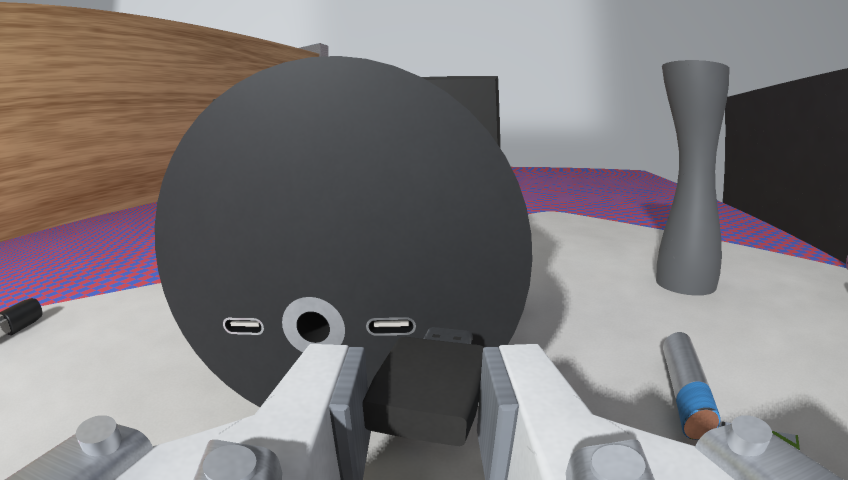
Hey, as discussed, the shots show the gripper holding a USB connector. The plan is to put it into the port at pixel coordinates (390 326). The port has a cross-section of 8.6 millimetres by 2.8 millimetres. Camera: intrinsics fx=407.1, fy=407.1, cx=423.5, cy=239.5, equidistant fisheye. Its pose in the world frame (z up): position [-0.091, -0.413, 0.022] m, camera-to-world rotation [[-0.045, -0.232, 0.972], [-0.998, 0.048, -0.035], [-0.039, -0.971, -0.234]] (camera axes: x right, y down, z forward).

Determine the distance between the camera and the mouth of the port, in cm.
7.8 cm

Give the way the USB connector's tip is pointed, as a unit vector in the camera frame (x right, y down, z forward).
[0.25, -0.27, 0.93]

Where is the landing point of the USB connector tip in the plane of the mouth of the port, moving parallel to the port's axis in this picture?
x=448, y=322

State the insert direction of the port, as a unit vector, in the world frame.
[1.00, -0.05, 0.00]

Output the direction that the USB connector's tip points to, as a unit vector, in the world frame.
[0.96, -0.29, 0.03]

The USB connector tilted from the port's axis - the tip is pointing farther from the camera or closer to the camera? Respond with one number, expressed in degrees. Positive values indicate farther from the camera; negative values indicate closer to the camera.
-3

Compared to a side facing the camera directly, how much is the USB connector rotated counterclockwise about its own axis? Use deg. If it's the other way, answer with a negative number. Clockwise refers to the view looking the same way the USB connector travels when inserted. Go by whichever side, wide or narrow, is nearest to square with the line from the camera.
+18

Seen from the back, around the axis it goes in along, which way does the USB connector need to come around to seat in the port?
Counterclockwise

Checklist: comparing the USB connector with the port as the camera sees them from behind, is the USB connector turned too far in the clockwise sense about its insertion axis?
Yes

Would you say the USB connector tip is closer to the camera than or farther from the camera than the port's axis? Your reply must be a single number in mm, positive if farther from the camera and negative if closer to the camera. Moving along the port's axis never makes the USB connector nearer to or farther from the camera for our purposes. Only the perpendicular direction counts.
-1.1

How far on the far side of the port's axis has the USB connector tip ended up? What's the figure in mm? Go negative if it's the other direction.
-1.1

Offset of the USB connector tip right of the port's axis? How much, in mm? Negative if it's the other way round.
+11.0

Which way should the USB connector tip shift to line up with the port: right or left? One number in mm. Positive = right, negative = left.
-11.0

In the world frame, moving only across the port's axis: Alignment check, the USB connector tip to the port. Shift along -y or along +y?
+y

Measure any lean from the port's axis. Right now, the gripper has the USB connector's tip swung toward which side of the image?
Right

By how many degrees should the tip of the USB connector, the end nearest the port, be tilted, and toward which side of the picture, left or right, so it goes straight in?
14° to the left
